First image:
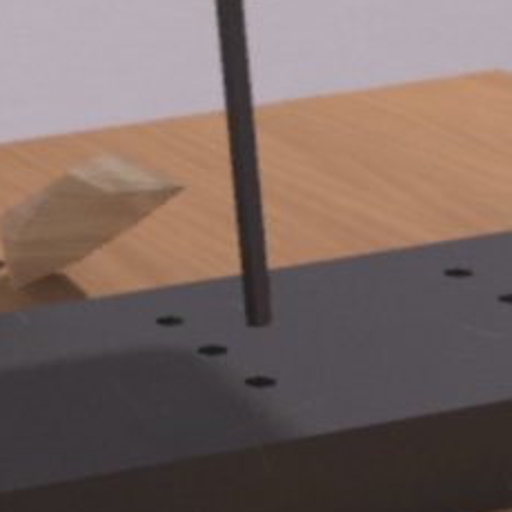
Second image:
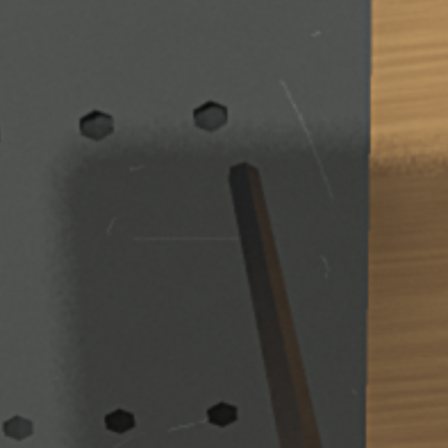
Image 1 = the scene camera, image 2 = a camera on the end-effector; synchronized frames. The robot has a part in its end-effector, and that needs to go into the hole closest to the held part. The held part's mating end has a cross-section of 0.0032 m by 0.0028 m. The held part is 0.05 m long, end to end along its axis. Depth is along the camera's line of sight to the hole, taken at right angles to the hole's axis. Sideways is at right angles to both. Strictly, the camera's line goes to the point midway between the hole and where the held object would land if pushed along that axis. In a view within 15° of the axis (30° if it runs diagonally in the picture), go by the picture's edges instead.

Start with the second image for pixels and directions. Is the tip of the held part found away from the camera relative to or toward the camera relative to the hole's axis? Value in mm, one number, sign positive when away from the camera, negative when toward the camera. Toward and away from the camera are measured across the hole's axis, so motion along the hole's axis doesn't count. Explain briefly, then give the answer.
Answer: The second image: leading end at [242, 172], hole at [210, 116]
The first image: leading end at [259, 323], hole at [260, 382]
Let g be the gap along the axis, d the offset away from the second image's camera, and s the offset to the right in the second image
s ≈ 1.3 mm
In the second image it looks 6.0 mm out along the axis: 0.6 g + 0.8 d - 0.01 s = 6.0
In the first image it looks 6.8 mm out along the axis: 0.93 g - 0.24 d - 0.26 s = 6.8
Solving: g = 8.1 mm, d = 1.5 mm
Answer: +1.5
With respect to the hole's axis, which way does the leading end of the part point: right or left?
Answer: Right
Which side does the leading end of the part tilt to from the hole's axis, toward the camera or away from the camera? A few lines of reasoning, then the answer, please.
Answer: If it were straight, the part would be seen about 40° from end-on
It's seen about 44° from end-on
Its rear end leans 44 - 40 = 4° away from the camera, so its leading end points toward the camera
Answer: Toward
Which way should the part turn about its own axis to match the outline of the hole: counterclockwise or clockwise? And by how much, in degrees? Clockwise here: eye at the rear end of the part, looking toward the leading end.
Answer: Counterclockwise, 6 deg
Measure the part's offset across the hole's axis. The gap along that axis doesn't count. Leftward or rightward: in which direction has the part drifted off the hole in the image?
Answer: Rightward
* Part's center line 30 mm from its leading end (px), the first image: [235, 67]
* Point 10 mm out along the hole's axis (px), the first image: [262, 302]
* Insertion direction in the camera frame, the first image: [0.07, 0.91, 0.40]
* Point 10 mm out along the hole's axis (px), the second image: [230, 177]
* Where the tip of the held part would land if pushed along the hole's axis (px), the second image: [225, 124]
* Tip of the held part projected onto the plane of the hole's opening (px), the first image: [258, 388]
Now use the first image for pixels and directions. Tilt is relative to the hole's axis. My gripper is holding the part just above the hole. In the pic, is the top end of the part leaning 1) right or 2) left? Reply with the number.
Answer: 2
